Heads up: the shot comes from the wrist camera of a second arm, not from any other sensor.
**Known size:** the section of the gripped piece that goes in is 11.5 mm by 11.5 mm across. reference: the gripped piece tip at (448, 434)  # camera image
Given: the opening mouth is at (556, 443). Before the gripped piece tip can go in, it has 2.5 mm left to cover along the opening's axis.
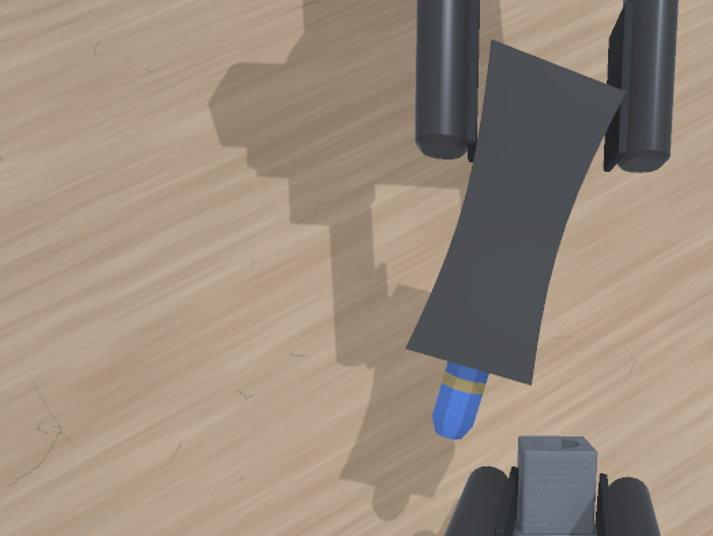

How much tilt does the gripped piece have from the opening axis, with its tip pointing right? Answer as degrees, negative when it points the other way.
-15
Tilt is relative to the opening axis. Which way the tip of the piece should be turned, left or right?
It should be turned to the right.
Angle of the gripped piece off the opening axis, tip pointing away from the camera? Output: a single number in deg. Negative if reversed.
5
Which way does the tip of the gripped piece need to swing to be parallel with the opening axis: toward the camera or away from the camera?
toward
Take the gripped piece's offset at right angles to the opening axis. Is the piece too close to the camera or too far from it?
Too close
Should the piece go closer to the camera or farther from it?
Farther
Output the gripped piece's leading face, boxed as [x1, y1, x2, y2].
[435, 429, 461, 439]
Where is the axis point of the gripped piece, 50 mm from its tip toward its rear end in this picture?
(500, 259)
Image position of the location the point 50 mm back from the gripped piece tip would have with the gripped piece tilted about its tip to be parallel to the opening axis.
(451, 251)
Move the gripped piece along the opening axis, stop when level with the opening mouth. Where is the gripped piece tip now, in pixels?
(448, 443)
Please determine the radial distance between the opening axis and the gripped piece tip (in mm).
31 mm
